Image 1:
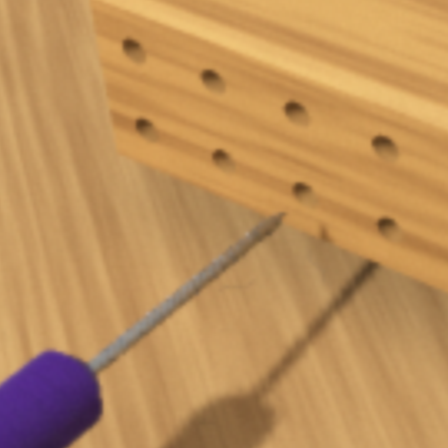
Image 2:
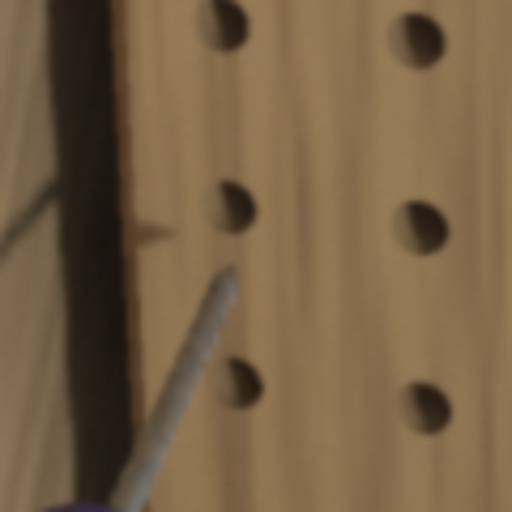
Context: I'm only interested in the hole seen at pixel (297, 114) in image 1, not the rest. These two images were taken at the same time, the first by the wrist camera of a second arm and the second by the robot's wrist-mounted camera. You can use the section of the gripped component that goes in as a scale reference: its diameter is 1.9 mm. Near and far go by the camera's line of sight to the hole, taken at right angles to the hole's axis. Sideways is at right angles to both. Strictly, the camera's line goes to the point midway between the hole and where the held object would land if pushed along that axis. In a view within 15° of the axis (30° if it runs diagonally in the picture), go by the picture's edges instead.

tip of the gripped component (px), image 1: [285, 212]
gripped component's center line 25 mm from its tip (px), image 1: [162, 311]
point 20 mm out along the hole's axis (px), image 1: [200, 202]
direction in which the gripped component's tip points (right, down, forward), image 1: [0.51, -0.43, 0.75]
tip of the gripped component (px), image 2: [233, 266]
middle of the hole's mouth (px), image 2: [419, 228]
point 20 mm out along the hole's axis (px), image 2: [337, 354]
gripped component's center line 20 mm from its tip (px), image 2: [171, 403]
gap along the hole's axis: 6.2 mm
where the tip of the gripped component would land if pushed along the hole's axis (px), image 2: [260, 230]
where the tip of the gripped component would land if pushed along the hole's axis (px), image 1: [313, 185]
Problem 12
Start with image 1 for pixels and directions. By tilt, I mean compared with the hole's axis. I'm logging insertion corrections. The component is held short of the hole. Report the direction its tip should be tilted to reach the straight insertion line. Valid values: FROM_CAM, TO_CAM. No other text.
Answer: TO_CAM
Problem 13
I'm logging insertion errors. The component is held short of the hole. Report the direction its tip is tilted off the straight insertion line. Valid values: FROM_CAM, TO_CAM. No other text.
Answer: FROM_CAM
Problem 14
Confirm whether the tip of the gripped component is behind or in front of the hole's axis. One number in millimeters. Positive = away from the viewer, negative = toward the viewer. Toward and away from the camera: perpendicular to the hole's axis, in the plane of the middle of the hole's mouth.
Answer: +8.2
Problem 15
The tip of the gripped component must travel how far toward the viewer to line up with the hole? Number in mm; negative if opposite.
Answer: +8.2
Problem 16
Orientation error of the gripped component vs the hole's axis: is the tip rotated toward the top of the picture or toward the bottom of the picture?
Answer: down
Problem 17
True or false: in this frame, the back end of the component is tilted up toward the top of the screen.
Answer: True
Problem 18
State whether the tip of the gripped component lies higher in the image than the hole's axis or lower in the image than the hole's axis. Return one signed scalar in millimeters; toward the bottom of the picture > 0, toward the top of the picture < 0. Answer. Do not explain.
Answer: +8.3
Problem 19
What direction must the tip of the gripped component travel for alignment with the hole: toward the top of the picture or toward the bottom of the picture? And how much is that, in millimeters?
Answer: 8.3 mm up
